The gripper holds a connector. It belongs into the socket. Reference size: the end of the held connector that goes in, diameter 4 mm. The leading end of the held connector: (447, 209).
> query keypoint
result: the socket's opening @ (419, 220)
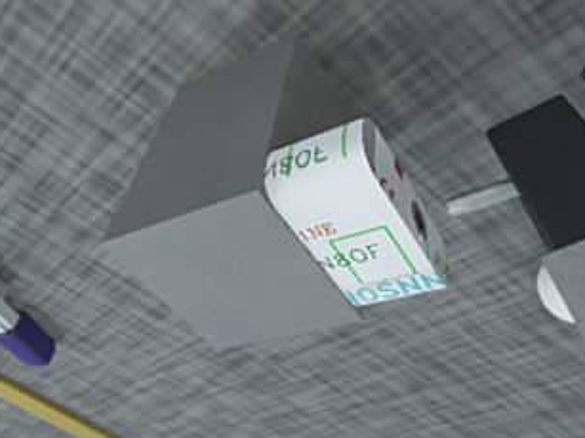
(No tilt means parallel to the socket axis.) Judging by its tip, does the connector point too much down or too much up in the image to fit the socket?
down
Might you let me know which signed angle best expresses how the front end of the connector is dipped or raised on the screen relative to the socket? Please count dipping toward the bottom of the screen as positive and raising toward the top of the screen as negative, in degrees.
+3.1°
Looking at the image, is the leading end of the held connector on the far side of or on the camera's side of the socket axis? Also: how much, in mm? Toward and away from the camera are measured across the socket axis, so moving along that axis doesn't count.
2 mm to the camera's side
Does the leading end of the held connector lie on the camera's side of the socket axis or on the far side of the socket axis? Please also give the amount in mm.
2 mm to the camera's side
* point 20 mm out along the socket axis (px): (513, 194)
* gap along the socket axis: 7 mm
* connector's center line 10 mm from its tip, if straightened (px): (495, 195)
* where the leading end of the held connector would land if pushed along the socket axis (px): (416, 217)
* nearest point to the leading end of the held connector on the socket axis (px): (449, 211)
